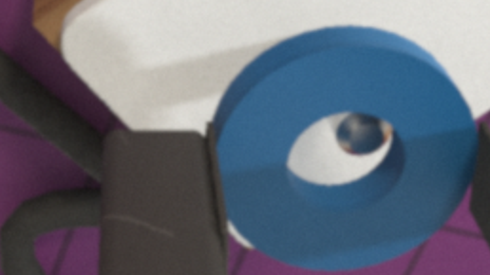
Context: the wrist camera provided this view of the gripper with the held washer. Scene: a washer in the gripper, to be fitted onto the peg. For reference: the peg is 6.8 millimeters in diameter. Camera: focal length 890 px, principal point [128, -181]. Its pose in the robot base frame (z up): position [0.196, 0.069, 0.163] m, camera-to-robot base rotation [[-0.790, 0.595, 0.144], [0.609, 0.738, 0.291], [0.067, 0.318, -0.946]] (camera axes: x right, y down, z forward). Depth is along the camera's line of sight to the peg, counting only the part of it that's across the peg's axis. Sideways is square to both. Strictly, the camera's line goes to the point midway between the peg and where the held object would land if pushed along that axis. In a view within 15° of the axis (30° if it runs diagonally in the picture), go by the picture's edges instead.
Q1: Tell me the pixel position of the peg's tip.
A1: [366, 139]

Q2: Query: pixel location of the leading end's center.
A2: [335, 137]

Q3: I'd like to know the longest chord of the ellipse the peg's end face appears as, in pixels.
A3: 37

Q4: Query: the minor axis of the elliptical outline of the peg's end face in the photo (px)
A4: 29

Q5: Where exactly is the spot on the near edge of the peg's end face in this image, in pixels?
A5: [360, 125]

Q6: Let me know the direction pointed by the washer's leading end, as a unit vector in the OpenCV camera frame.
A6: [-0.05, -0.30, 0.95]

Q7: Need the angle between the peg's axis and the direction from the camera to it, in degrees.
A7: 42

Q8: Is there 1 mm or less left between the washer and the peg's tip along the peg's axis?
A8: Yes

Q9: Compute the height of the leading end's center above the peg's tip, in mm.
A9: 0.6

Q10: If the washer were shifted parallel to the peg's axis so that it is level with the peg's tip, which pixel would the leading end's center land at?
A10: [333, 133]

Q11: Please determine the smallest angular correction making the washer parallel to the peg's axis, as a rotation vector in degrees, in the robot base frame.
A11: [-2, 0, 0]

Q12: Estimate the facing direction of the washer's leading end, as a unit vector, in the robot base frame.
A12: [0.00, 0.03, -1.00]

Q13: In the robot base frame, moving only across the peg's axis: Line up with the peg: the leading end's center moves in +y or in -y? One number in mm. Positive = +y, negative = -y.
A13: 3.3

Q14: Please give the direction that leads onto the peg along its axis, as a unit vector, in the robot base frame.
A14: [0.00, 0.00, -1.00]

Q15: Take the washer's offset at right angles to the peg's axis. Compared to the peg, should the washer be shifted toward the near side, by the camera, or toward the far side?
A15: Toward the far side, 2.6 mm.

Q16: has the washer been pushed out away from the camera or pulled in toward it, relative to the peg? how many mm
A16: pulled in toward the camera, 2.6 mm

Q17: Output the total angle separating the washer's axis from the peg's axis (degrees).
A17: 2
